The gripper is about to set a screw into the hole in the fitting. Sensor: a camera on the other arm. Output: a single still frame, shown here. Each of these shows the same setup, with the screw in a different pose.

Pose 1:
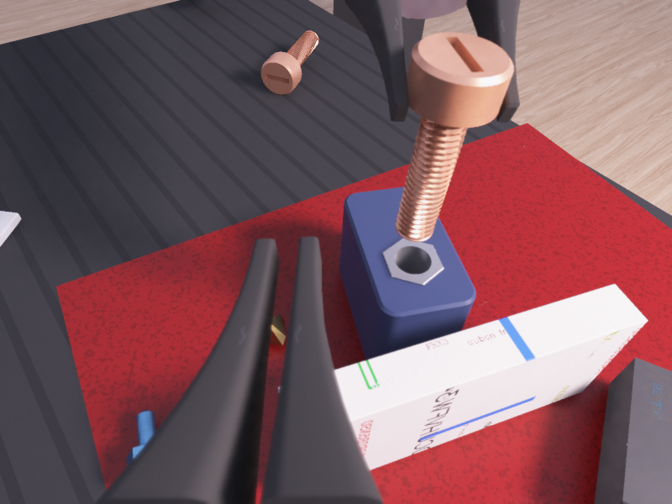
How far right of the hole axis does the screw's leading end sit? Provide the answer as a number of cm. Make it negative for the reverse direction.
-0.3
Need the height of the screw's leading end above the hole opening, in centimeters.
3.0 cm

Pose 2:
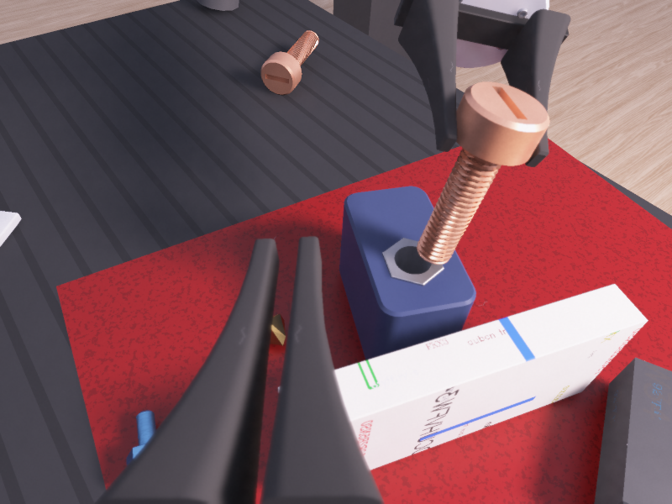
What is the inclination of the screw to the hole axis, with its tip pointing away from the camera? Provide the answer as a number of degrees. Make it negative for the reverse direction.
-6
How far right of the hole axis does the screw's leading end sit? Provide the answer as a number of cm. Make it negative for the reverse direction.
+1.0
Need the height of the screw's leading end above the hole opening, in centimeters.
0.5 cm

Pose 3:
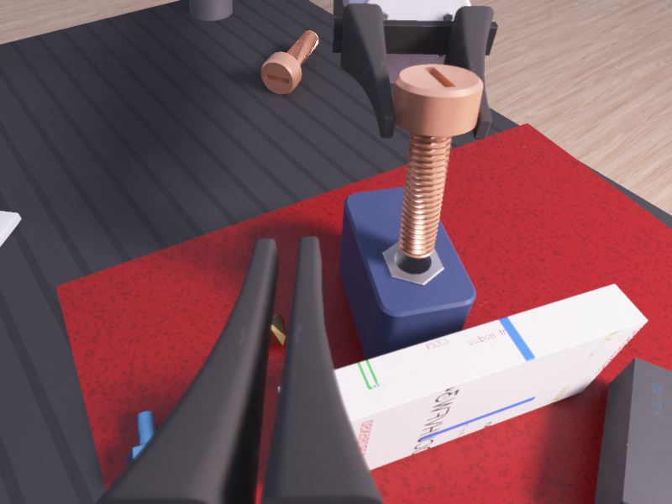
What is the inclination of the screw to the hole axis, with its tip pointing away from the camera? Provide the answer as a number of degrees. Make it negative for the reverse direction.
-10
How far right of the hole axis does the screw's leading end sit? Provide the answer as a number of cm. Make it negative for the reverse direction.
0.0
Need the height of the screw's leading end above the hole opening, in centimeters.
1.0 cm

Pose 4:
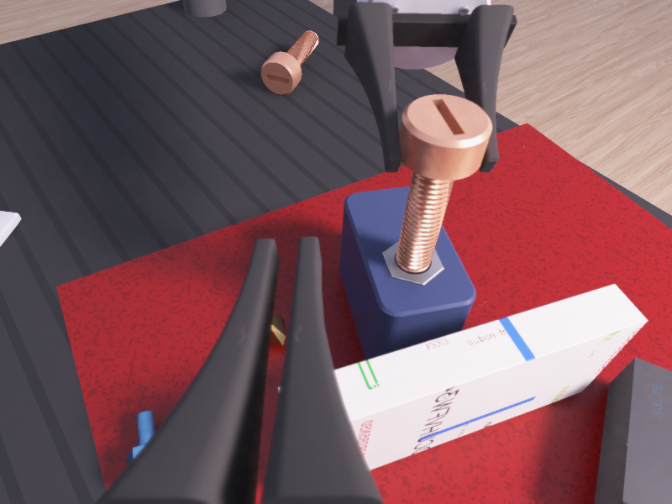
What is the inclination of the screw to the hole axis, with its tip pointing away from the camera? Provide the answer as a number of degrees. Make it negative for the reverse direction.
0
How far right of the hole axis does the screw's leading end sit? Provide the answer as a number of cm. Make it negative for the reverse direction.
0.0
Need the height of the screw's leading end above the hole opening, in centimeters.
0.0 cm

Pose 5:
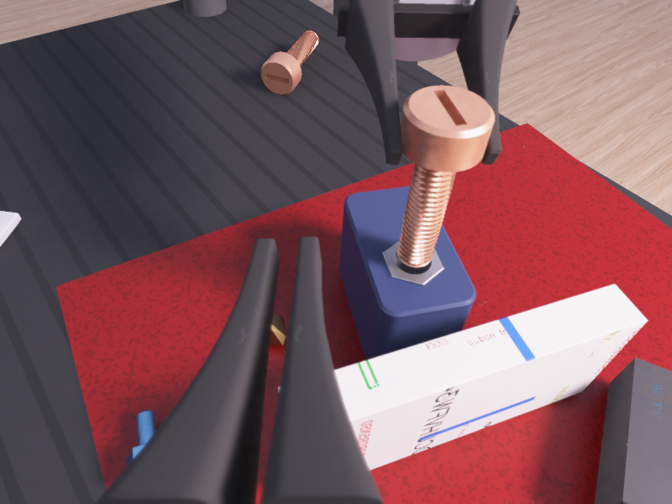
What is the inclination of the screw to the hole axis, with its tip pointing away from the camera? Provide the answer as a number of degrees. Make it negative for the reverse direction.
0
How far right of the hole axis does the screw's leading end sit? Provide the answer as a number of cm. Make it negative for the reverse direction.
0.0
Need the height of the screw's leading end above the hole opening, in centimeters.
0.4 cm
